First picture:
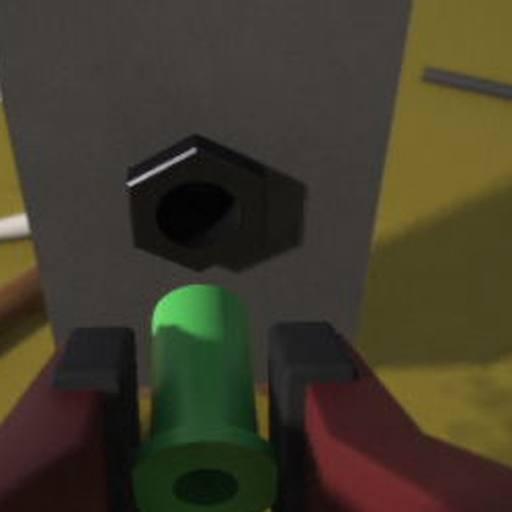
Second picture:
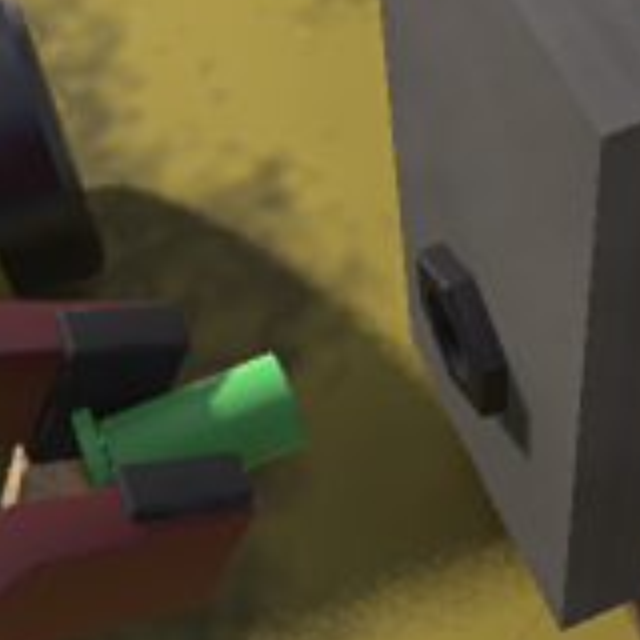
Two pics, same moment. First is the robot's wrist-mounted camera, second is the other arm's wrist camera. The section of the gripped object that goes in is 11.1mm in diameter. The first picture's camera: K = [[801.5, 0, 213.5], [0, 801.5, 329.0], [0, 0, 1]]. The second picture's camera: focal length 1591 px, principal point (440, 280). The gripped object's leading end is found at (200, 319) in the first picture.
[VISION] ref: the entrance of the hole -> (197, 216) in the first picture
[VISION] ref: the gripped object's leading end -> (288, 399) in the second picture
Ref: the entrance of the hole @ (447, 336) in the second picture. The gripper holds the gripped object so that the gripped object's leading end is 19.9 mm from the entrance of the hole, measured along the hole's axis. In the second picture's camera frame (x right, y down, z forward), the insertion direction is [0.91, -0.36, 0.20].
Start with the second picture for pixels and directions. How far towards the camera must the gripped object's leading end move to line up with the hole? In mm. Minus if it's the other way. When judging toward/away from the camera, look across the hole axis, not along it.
-0.1
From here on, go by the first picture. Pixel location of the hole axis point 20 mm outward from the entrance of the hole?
(200, 321)
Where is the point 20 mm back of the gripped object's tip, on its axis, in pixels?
(205, 461)
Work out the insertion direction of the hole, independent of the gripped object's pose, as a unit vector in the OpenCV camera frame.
[-0.03, -0.71, 0.70]
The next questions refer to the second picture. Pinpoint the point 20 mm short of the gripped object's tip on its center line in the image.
(122, 465)
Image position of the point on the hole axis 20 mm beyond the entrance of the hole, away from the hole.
(288, 399)
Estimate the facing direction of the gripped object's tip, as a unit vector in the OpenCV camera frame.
[0.91, -0.36, 0.20]
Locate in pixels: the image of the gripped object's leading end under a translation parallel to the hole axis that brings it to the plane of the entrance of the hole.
(447, 335)
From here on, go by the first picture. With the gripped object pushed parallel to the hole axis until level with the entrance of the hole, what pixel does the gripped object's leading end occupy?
(197, 215)
